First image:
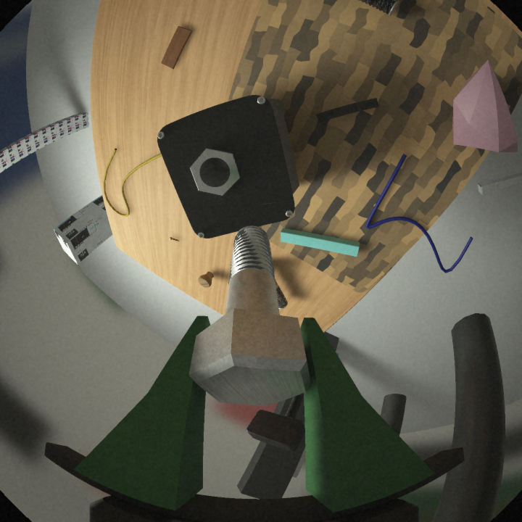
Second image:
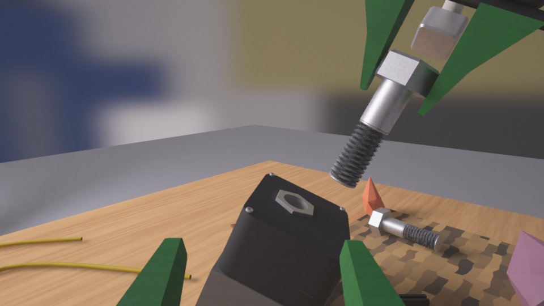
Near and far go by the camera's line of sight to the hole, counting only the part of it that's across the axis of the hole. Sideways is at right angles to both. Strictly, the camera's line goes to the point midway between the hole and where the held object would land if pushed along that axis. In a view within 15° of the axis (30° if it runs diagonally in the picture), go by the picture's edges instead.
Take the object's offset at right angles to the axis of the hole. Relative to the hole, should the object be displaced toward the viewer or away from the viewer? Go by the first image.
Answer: Toward the viewer
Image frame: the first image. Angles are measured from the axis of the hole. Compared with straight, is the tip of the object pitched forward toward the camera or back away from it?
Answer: The tip is pitched back away from the camera.
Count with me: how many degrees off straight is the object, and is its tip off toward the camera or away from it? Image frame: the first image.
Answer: 2 degrees, away from the camera.
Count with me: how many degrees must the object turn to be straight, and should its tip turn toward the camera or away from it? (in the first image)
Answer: 2 degrees, toward the camera.
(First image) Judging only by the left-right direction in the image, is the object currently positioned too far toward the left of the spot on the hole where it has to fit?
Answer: No
